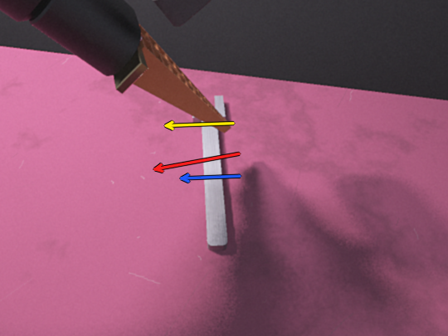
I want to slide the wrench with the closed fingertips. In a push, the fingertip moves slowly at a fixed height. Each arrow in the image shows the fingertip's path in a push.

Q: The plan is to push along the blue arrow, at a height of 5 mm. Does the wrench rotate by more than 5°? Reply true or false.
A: true
